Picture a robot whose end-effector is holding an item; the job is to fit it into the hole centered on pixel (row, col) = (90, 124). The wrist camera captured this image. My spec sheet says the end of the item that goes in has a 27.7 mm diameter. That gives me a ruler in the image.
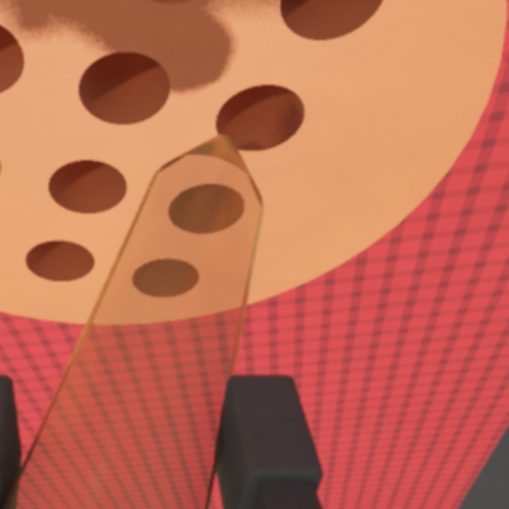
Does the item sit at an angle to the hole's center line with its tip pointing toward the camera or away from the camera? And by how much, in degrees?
away, 11 degrees
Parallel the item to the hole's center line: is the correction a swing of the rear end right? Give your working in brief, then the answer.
Tip at (222, 145)
50 mm back along its center line: (180, 279)
If it were straight, that would be at (260, 308)
The difference has a component of 76.2 px left
At about 4.9 px/mm, that's 76.2 / 4.9 = 15.6 mm
Its rear end leans asin(15.6 / 50) = 18° that way, so its tip points right
Answer: yes
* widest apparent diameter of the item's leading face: 26 px
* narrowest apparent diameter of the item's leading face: 21 px
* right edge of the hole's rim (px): (170, 83)
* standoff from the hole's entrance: 26.5 mm
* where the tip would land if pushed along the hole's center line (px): (208, 86)
